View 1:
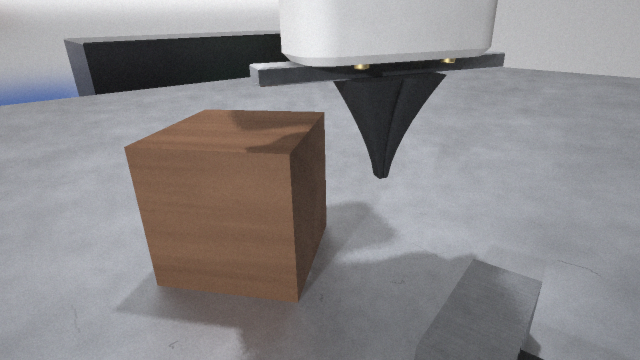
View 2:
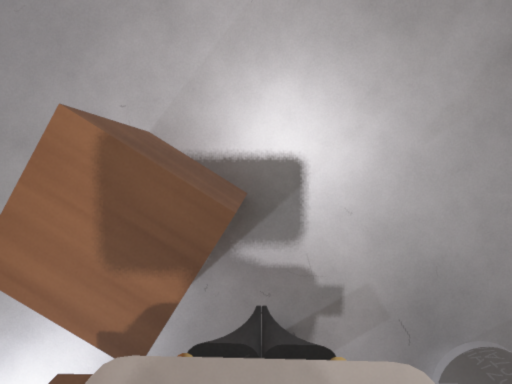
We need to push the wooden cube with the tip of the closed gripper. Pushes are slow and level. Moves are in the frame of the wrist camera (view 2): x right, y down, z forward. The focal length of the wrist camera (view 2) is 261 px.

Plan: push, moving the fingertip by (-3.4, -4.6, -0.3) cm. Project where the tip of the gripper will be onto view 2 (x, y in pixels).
(175, 198)

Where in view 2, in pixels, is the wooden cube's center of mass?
(144, 222)

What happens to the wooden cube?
It slides, and turns counterclockwise by about 35° (seen from above).

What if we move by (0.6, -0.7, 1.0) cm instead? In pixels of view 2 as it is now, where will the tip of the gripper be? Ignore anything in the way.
(273, 285)
